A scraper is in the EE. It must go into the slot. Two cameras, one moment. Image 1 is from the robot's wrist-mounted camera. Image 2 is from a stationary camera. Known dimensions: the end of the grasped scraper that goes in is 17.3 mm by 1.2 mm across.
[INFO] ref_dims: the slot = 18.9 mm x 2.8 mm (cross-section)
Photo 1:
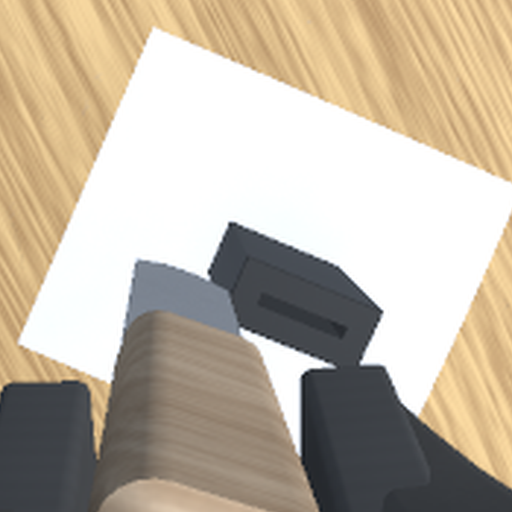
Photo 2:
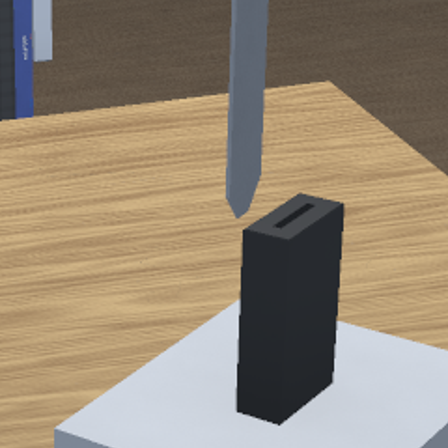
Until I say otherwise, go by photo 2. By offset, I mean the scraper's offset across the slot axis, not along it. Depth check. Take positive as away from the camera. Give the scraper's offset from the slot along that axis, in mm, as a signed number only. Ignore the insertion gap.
-23
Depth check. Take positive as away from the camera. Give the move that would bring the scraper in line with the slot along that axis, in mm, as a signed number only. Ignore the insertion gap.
+23
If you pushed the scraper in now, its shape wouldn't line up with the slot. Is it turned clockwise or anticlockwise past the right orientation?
It's turned anticlockwise past it.
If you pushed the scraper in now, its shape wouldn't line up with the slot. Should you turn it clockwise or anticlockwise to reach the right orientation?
Turn it clockwise.
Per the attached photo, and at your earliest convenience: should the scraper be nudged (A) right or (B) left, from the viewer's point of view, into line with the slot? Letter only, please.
A
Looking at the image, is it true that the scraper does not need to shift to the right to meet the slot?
No
